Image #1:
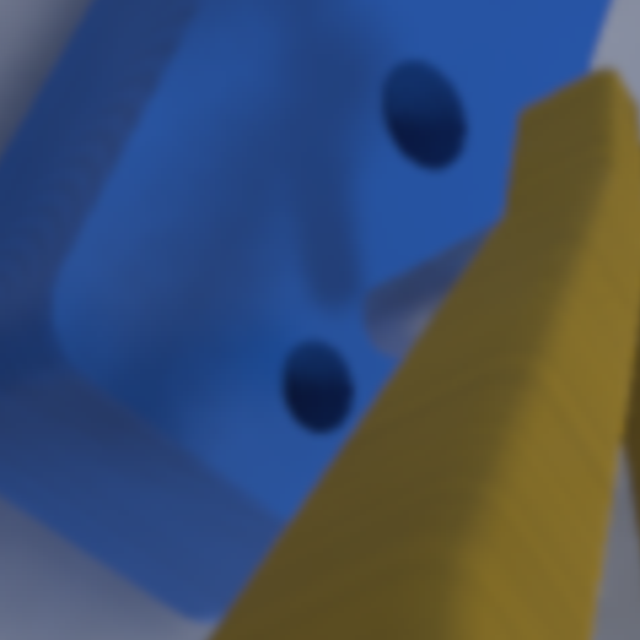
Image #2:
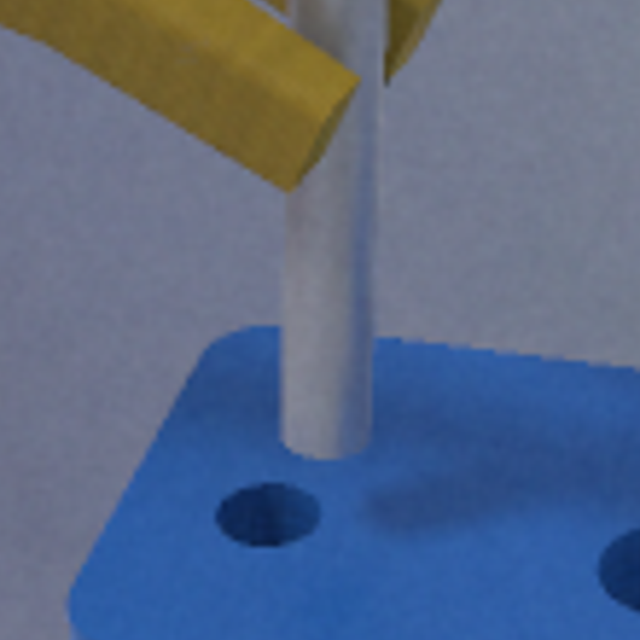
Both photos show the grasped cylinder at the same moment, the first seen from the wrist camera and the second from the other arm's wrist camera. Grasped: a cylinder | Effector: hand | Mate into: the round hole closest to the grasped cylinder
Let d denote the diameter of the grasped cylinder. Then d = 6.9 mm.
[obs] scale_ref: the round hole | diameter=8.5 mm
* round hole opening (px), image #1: x=318, y=386
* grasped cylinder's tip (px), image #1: x=393, y=320
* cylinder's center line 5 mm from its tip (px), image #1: x=427, y=303
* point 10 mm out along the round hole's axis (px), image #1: x=390, y=364
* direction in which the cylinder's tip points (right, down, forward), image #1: [-0.66, 0.42, 0.62]
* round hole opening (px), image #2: x=268, y=514
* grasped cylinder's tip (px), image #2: x=325, y=436
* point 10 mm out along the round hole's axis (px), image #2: x=262, y=410
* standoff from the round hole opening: 8.2 mm
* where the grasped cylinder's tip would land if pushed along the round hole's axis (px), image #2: x=329, y=521
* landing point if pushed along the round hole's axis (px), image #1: x=334, y=339
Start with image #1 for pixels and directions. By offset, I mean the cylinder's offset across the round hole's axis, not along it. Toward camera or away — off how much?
3.4 mm away from the camera.
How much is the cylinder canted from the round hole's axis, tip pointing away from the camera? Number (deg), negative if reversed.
3
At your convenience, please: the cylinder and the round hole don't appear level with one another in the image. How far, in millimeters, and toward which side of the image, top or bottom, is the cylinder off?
Toward the top, 3.6 mm
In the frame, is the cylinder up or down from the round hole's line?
It's up from the line in the frame.
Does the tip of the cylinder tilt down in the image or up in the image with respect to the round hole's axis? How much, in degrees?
down, 6 degrees
